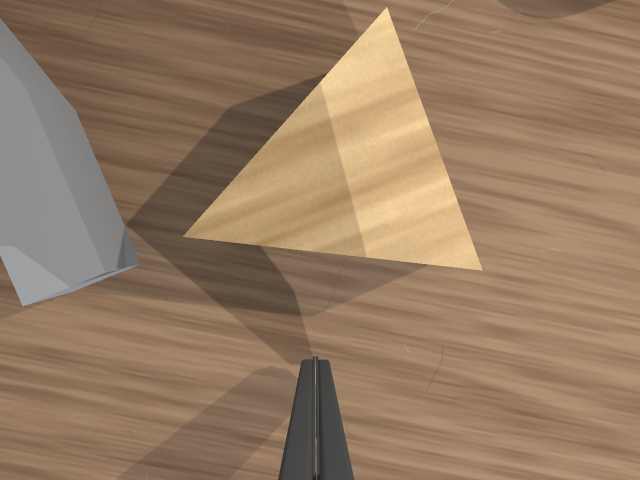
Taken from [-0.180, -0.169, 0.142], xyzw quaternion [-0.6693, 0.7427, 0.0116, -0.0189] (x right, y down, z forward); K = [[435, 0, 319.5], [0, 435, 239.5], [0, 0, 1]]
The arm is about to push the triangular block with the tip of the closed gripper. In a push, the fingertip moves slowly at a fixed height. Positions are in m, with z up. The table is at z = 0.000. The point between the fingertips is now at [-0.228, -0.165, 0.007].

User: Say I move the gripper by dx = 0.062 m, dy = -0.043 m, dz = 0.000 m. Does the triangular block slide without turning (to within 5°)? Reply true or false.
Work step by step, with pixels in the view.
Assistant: The push goes from [315, 372] to [433, 160].
In the view, it goes mostly up.
The center of mass is at [346, 179]. Projected to the push's height, it's at [343, 182].
The push's line passes right of the center of mass.
Pushing up, right of the center of mass, turns it counterclockwise.
Answer: false
